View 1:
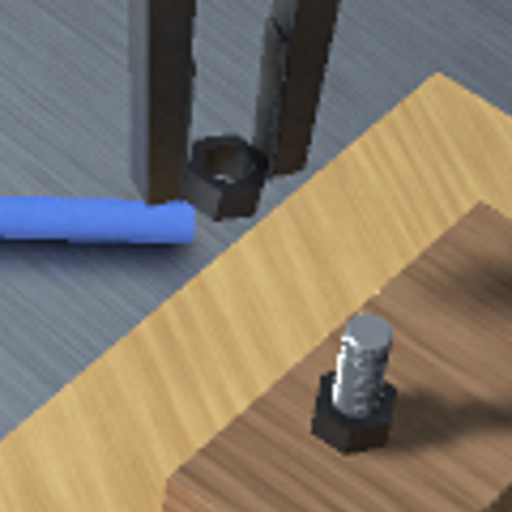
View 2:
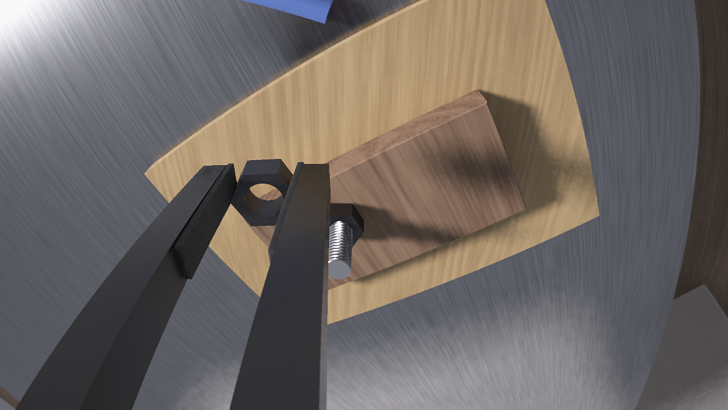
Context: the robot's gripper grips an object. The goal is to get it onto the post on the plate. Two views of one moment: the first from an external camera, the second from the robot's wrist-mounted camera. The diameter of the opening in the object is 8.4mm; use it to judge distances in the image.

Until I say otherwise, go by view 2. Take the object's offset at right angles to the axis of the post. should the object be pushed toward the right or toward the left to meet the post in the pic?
toward the right
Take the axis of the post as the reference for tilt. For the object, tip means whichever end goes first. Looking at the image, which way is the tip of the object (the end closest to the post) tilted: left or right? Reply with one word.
left
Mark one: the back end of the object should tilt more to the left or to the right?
left
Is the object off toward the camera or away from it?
toward
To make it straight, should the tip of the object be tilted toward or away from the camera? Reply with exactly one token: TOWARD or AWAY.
TOWARD
